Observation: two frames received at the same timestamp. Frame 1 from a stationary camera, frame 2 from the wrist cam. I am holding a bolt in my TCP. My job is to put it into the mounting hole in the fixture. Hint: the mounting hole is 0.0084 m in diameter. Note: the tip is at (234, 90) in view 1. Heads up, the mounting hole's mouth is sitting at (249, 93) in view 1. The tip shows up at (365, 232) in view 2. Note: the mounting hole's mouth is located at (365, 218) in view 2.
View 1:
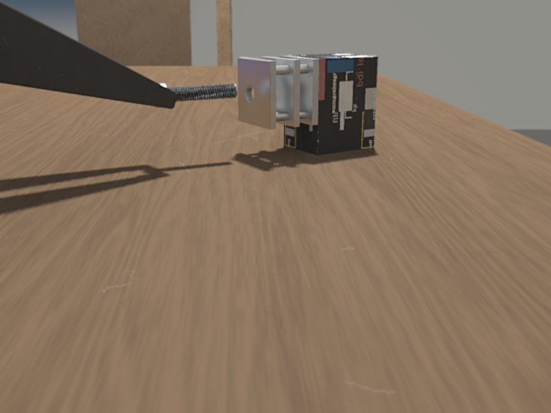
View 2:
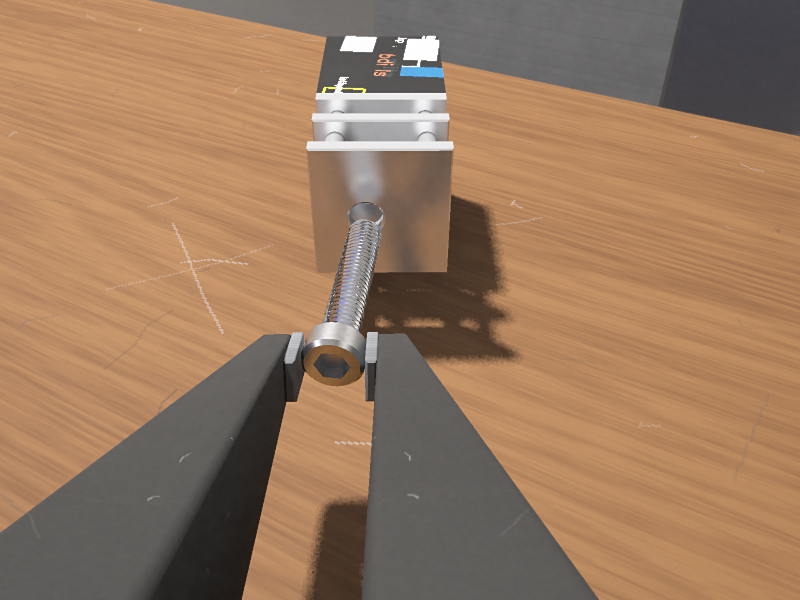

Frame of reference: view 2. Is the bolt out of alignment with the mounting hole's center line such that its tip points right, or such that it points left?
Right
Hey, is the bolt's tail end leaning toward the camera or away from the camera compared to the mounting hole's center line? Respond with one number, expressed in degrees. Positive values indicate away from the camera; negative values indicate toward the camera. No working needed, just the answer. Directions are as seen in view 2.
1
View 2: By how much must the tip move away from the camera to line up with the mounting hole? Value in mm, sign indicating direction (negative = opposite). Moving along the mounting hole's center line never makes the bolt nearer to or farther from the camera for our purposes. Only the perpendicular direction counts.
2
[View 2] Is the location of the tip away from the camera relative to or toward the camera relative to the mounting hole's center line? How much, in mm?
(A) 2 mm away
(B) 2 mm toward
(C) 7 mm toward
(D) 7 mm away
B
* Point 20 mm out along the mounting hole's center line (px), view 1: (217, 96)
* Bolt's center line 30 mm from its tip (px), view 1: (181, 94)
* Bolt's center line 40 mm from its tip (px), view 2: (336, 348)
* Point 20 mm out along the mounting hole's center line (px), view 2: (363, 267)
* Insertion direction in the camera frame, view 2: [-0.01, -0.63, 0.78]
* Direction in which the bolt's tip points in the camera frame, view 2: [0.11, -0.63, 0.77]
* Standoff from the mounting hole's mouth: 9 mm
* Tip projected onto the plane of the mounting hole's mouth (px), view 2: (366, 211)
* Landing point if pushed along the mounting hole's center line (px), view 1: (249, 89)
